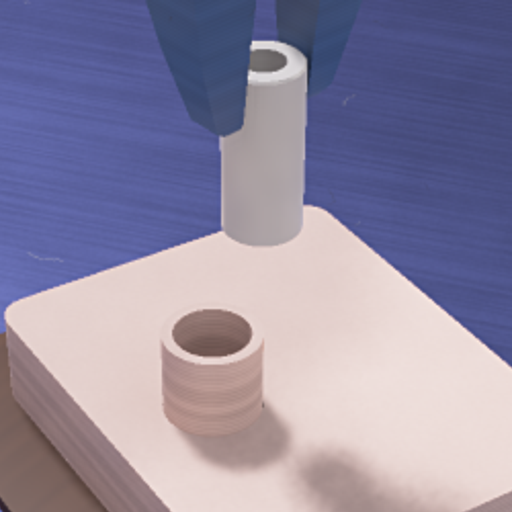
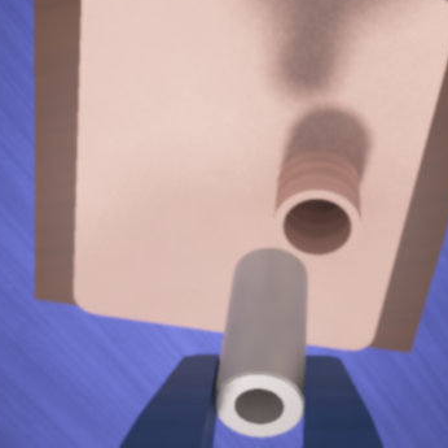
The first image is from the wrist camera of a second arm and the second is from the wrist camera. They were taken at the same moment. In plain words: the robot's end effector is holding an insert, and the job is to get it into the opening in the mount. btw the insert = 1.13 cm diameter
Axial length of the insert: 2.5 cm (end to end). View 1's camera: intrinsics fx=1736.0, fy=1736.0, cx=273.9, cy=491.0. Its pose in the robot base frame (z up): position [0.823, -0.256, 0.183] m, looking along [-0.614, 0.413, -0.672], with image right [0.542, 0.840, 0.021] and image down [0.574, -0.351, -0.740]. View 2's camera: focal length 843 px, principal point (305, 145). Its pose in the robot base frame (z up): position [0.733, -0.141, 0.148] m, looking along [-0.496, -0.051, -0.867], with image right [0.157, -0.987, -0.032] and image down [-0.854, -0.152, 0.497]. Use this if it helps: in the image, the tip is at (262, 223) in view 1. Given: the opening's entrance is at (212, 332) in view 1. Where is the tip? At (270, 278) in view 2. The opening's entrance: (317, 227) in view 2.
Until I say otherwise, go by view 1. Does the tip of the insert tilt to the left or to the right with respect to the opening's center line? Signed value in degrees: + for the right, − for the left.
0

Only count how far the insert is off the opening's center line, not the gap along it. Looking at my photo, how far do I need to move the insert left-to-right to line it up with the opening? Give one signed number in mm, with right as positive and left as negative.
-7 mm

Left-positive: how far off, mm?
-7 mm

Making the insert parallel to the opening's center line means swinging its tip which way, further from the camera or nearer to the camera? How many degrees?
nearer, 1°

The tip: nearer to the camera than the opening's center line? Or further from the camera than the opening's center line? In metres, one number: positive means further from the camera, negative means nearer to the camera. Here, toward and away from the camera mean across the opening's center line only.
0.002

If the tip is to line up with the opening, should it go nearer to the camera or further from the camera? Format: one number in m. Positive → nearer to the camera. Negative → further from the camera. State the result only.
0.002
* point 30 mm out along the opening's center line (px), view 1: (211, 151)
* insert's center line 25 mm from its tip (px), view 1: (263, 60)
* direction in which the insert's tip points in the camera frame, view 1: [-0.01, 0.73, 0.68]
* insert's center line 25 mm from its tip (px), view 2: (259, 406)
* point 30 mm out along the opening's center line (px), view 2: (312, 354)
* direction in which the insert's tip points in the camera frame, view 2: [0.02, -0.49, 0.87]
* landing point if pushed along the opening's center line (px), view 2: (277, 212)
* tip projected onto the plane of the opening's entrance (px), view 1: (260, 324)

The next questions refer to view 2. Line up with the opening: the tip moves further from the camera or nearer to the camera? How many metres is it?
further, 0.002 m
